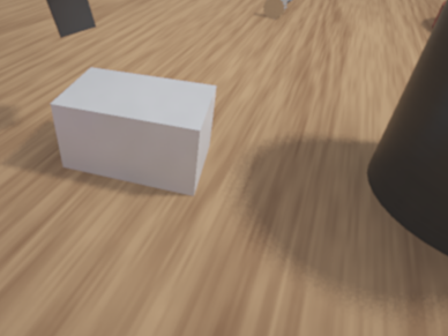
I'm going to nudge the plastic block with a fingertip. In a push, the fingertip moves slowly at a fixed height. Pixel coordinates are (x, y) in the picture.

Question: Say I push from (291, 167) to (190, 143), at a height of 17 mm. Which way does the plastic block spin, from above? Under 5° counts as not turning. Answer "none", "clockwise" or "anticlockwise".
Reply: none
